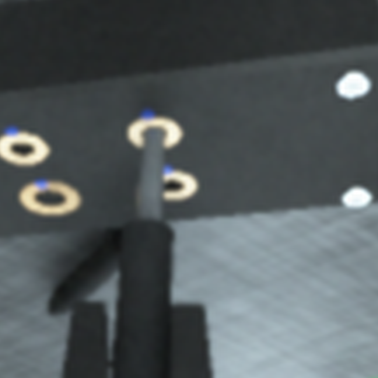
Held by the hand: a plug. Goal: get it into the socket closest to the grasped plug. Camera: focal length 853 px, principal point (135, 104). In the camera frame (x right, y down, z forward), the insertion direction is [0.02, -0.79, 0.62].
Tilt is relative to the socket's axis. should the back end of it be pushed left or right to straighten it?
right

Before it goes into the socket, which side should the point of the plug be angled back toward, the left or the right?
It should be angled back toward the left.
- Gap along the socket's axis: 0 mm
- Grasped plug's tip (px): (154, 131)
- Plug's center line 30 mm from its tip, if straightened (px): (153, 307)

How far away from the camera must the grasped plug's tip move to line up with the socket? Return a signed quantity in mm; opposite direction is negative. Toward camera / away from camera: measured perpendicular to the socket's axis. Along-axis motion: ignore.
+1
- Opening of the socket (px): (154, 133)
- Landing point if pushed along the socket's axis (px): (154, 130)
